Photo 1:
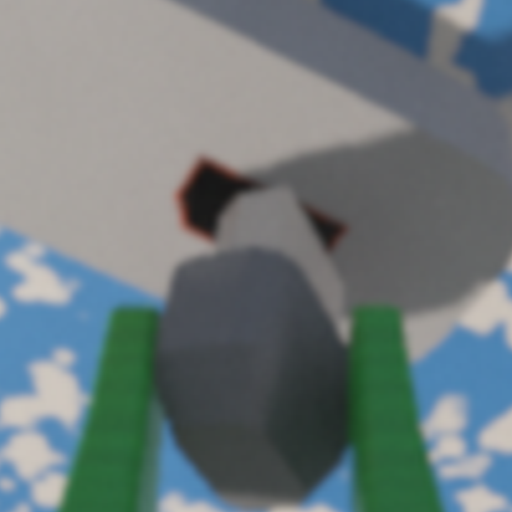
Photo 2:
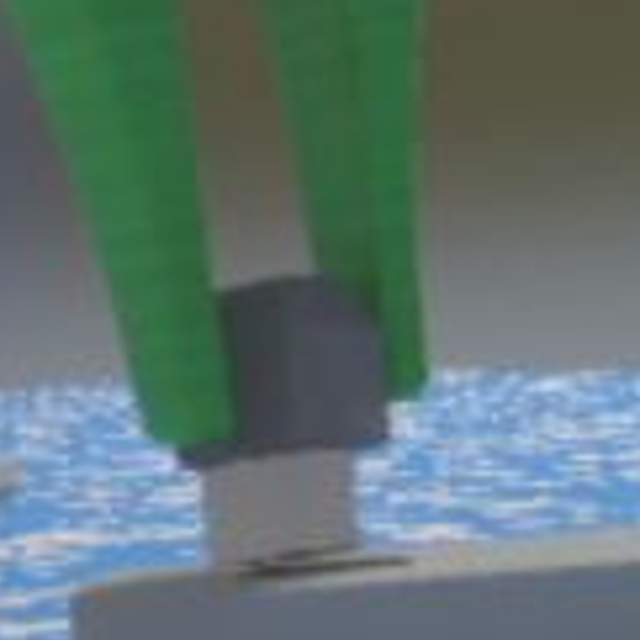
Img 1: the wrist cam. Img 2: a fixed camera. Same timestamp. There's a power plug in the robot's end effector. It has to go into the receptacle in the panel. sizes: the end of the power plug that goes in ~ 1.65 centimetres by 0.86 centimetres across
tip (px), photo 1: (280, 243)
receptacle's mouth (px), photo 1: (254, 222)
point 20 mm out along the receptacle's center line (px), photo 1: (236, 355)
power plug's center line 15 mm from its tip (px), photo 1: (261, 356)
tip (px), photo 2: (293, 557)
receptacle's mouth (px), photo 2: (326, 567)
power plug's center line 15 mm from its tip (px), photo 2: (279, 414)
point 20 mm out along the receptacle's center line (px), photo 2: (310, 374)
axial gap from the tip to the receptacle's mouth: 0.1 cm
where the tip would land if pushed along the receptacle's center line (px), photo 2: (294, 569)
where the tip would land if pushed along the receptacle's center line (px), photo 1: (281, 236)
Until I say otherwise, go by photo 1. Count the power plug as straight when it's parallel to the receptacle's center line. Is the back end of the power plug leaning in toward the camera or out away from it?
away
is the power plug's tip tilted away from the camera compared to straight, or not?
no
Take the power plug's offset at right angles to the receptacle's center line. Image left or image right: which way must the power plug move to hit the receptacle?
Image left
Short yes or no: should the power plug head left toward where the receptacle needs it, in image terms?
Yes
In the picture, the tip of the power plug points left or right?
right
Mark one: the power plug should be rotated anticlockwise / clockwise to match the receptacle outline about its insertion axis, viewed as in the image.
anticlockwise
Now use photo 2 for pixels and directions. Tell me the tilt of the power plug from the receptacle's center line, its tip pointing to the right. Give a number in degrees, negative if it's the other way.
1
